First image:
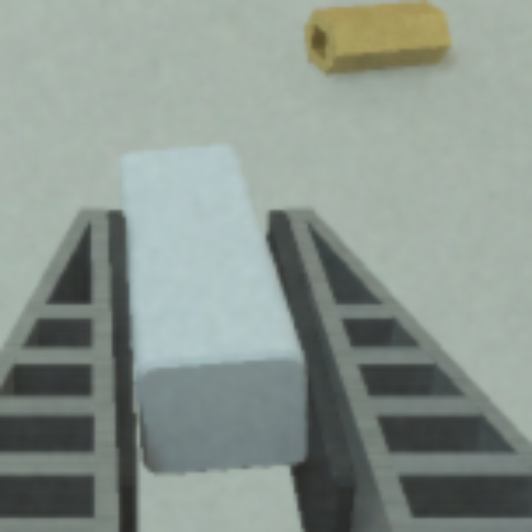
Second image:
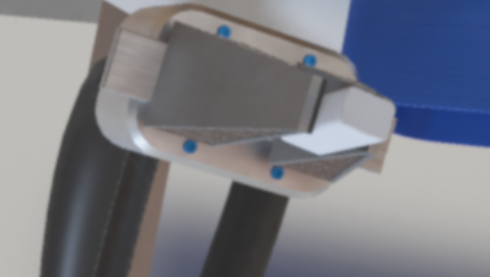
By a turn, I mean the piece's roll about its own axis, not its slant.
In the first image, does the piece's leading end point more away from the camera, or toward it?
Away
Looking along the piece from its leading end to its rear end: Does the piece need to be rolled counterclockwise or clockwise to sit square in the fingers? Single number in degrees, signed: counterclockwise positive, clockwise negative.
+5
